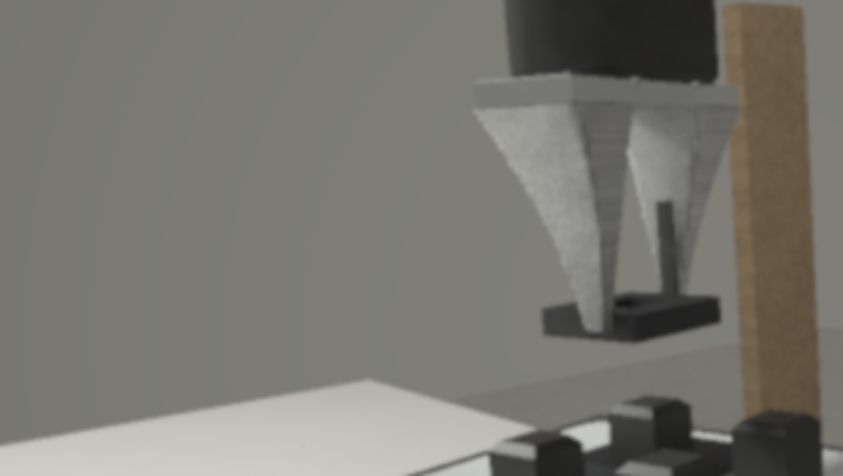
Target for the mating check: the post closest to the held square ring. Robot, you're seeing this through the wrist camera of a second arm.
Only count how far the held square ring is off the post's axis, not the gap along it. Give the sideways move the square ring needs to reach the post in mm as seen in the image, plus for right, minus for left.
+2.7 mm

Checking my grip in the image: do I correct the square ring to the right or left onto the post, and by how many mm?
Right, 2.7 mm
